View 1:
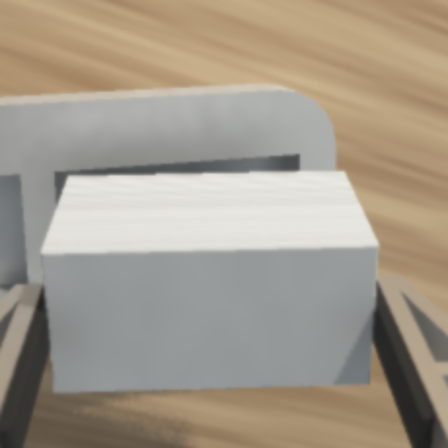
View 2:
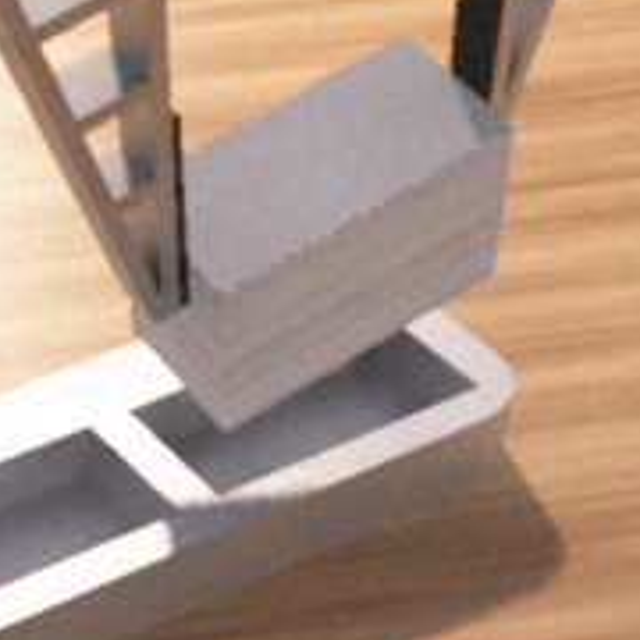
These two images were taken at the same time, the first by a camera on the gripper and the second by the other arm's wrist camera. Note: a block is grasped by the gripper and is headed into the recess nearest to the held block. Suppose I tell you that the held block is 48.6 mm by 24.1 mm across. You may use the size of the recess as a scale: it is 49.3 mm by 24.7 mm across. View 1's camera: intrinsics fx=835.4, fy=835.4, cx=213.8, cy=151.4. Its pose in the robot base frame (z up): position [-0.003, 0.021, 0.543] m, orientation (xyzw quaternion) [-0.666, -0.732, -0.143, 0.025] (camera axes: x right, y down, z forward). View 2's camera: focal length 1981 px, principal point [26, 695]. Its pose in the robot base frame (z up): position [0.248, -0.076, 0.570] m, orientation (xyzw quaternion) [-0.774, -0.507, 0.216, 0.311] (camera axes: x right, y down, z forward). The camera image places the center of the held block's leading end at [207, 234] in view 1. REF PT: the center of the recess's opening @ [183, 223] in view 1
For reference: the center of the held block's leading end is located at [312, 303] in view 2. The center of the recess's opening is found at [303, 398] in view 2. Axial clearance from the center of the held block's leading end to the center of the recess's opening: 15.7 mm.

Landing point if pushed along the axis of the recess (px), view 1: [190, 213]
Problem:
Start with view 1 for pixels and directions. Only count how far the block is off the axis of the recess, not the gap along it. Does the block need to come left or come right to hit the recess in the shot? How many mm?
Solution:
Left, 1.5 mm
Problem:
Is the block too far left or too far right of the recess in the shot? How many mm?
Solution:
Right, 1.5 mm
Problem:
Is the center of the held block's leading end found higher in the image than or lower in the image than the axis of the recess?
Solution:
Higher
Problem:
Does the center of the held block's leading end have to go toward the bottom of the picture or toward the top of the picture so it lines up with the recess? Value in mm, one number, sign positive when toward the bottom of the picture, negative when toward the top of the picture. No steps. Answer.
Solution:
1.9
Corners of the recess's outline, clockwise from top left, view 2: [124, 410], [379, 309], [480, 386], [218, 497]
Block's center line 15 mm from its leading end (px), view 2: [314, 232]
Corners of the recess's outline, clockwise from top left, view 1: [54, 171], [300, 154], [301, 270], [61, 295]
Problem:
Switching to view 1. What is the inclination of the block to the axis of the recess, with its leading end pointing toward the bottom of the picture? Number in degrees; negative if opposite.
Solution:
-10
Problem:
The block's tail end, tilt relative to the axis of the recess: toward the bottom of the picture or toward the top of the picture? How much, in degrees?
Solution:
Down, 10°
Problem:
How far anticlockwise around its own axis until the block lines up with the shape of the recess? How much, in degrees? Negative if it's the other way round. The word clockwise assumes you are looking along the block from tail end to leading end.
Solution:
0
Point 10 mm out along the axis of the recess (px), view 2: [308, 344]
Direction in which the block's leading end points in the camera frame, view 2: [0.10, 0.50, 0.86]
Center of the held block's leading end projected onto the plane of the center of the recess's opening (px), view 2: [303, 388]
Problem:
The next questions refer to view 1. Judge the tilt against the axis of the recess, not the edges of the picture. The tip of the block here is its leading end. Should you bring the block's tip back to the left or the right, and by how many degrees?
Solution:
The left, 11°
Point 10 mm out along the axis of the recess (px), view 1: [193, 236]
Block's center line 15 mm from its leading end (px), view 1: [209, 274]
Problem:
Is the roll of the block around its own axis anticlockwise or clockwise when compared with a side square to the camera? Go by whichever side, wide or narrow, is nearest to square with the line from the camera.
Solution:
Clockwise
